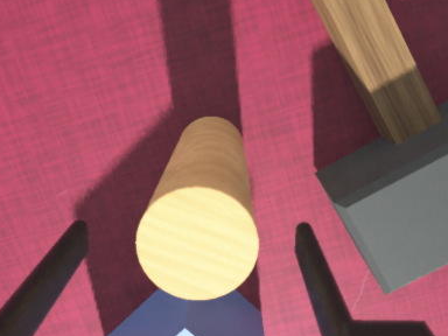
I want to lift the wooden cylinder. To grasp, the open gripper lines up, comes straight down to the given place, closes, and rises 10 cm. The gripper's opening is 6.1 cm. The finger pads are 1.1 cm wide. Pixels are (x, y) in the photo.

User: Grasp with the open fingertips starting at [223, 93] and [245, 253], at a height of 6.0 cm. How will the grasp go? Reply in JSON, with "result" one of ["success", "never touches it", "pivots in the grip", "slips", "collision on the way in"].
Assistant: {"result": "success"}
